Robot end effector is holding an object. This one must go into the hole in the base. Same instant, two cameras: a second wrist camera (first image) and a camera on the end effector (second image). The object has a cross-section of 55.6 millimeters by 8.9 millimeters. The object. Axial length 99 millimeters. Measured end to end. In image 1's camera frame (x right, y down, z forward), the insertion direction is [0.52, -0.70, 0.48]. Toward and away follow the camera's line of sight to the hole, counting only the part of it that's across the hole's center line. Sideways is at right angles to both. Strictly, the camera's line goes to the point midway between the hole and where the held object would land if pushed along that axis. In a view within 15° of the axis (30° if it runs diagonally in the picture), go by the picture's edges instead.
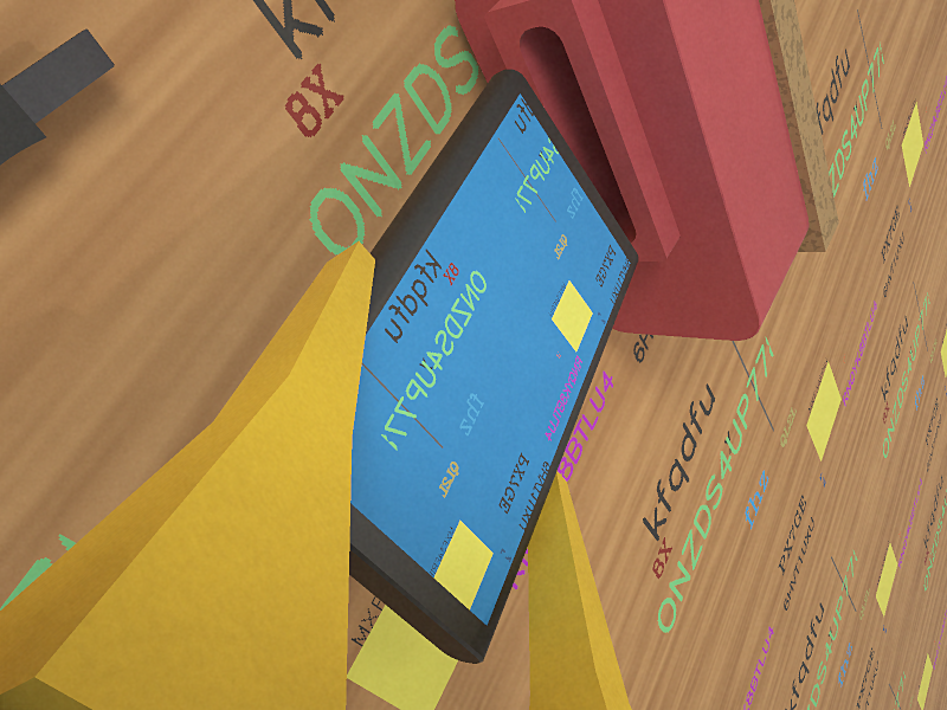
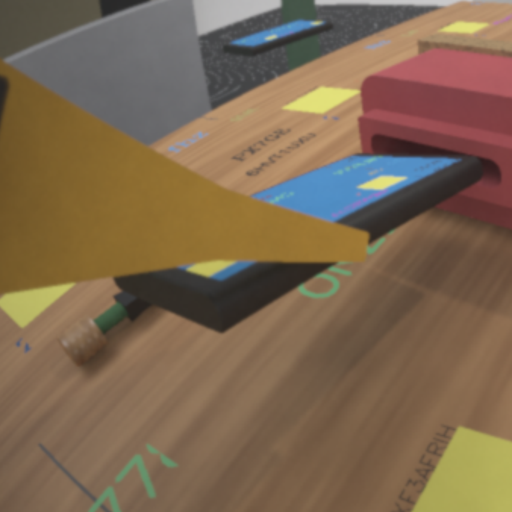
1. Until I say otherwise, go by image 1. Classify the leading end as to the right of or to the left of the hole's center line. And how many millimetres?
2.0 mm right

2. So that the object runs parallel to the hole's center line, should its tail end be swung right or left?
left

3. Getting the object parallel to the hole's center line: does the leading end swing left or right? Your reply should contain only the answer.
right

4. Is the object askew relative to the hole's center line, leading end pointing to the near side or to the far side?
far side

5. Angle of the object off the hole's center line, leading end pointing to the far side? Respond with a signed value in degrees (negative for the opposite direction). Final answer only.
6.3

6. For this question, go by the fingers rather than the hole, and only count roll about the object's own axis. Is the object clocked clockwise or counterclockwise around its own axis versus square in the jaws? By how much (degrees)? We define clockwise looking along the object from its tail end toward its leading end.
0.0°

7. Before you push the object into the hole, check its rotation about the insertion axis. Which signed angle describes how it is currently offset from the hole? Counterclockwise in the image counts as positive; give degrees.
+9.4°

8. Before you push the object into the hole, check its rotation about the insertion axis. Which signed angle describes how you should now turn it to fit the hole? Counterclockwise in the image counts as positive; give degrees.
-9.4°

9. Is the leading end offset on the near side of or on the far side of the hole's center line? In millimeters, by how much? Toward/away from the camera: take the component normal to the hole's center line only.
1.5 mm to the near side

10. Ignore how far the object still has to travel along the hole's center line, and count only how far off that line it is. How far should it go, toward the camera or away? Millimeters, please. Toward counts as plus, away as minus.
-1.5 mm
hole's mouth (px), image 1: [581, 146]
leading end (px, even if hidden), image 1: [569, 176]
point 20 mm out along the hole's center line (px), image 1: [540, 198]
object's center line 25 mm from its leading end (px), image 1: [531, 249]
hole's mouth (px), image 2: [431, 159]
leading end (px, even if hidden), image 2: [412, 166]
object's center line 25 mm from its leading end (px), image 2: [364, 188]
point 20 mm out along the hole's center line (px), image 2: [395, 183]
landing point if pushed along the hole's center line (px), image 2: [432, 153]
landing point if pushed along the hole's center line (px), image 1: [591, 147]
